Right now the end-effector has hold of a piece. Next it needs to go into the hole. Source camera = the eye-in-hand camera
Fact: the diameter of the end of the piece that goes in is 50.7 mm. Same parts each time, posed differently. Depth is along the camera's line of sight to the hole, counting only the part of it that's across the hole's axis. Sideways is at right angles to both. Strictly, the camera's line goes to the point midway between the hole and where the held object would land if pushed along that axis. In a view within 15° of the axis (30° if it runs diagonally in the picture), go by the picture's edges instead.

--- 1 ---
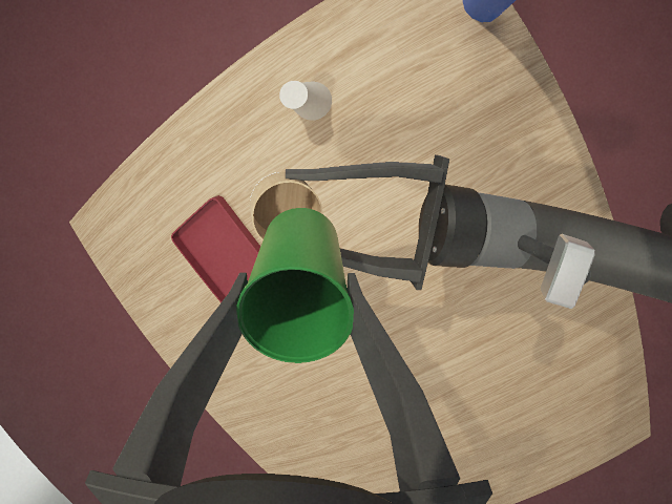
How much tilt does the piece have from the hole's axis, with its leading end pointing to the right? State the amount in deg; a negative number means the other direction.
12.2

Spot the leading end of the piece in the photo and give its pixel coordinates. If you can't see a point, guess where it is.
(301, 242)

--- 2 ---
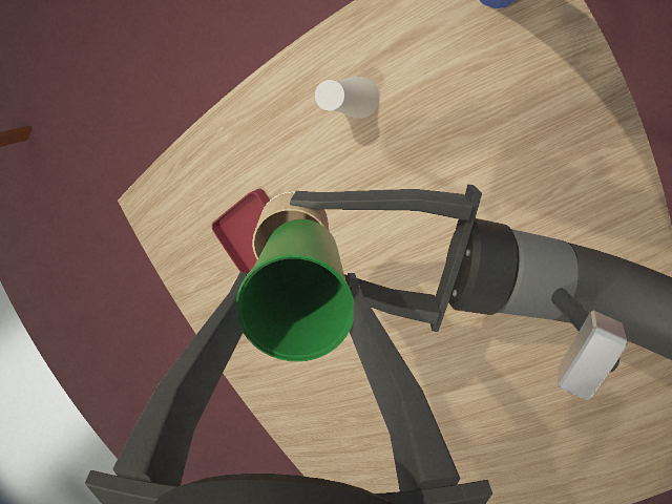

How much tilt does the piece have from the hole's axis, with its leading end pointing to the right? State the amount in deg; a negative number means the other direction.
1.2

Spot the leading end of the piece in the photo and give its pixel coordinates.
(301, 254)

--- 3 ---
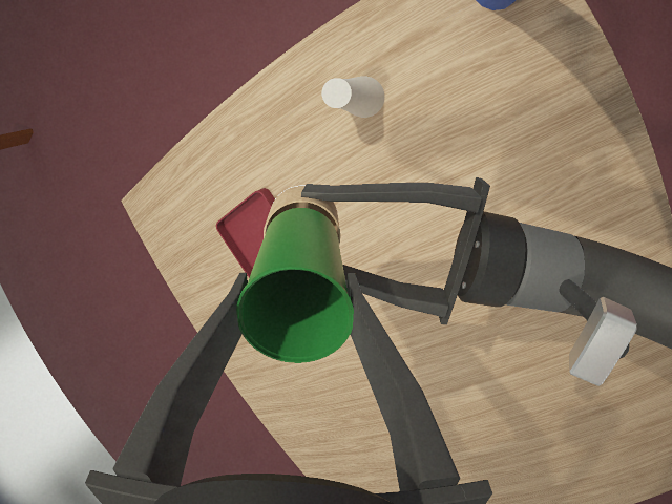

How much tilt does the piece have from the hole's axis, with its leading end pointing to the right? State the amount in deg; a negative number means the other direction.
0.0

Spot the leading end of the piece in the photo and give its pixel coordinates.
(301, 242)

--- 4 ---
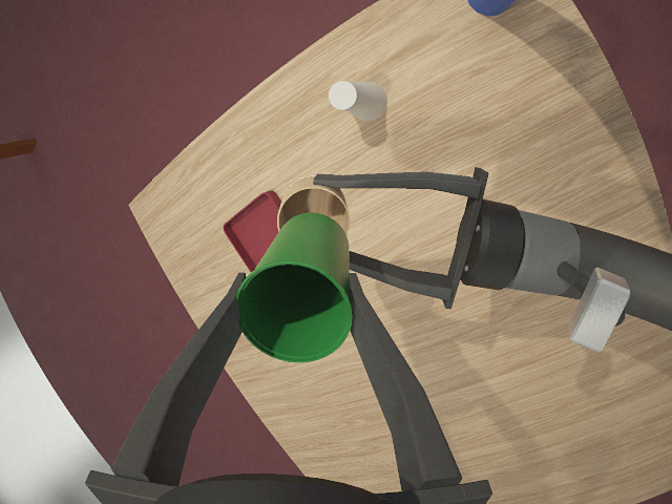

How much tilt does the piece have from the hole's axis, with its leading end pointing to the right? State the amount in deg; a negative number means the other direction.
5.7

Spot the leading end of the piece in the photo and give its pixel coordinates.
(312, 247)

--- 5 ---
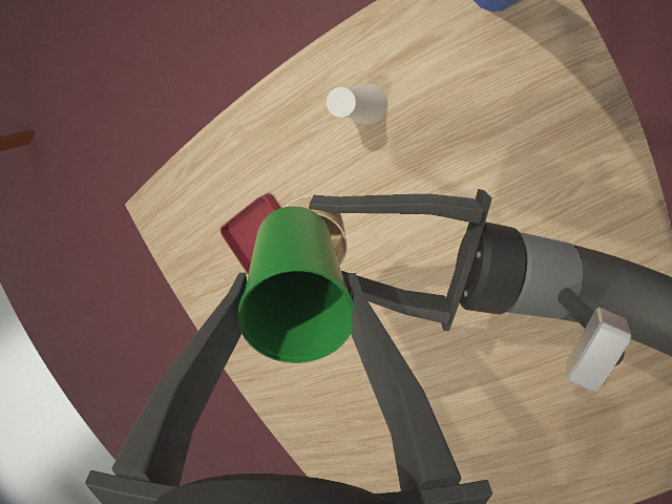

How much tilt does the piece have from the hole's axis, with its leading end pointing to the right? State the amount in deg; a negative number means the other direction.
-4.1

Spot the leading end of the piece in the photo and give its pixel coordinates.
(293, 240)

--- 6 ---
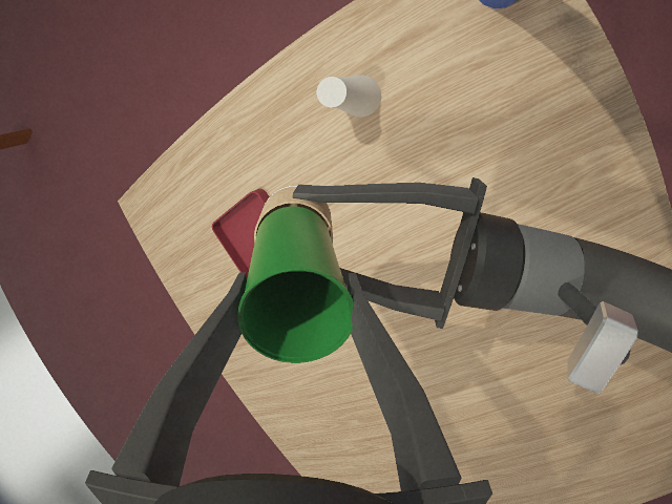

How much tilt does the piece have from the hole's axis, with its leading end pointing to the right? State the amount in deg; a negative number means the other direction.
-4.4

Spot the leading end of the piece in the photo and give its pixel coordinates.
(292, 241)

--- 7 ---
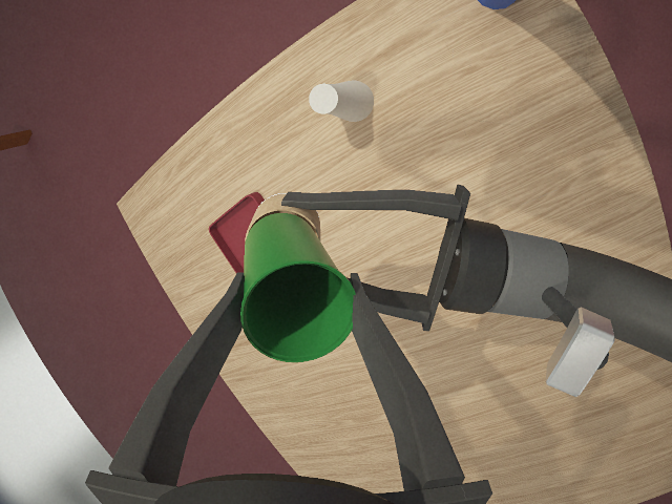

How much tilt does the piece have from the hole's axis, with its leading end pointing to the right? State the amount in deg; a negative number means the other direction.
-9.8

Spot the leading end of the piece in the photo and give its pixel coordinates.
(281, 248)

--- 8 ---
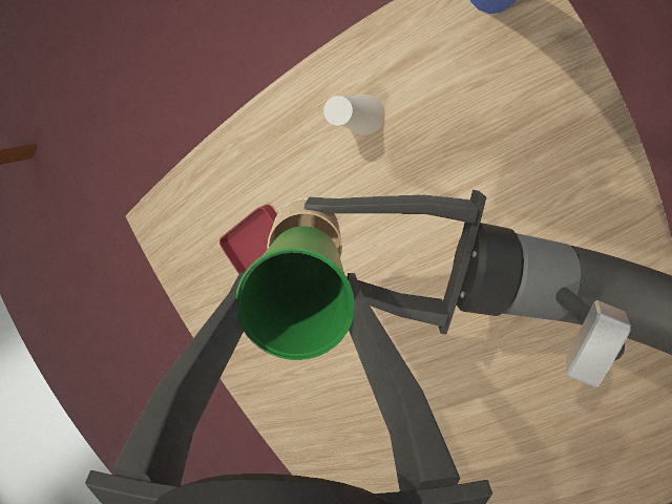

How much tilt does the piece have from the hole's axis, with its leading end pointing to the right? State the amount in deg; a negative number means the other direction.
1.8

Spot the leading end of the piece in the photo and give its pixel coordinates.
(303, 261)
